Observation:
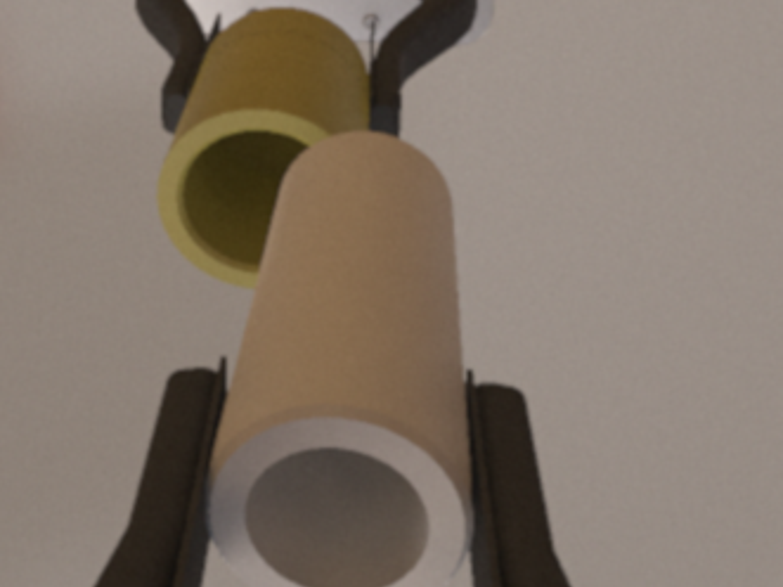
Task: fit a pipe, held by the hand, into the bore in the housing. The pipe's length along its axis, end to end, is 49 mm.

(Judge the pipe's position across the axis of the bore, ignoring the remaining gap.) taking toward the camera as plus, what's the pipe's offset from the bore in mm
+9.6 mm
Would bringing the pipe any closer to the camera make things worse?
Yes
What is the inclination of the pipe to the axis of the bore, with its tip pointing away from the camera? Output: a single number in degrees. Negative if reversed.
2
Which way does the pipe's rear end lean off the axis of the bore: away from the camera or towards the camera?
Towards
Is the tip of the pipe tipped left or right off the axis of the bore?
Right
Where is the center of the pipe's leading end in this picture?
(365, 210)
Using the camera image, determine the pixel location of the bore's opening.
(260, 202)
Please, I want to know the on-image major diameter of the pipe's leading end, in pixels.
175 px
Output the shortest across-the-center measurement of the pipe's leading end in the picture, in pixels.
152 px
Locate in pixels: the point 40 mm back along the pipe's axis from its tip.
(343, 441)
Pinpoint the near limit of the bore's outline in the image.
(268, 133)
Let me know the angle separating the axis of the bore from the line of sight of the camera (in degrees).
36°
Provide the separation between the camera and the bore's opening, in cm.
15.4 cm
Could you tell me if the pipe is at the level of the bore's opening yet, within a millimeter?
No
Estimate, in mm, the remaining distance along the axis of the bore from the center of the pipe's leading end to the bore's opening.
11.7 mm
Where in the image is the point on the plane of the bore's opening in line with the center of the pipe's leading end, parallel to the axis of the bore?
(366, 163)
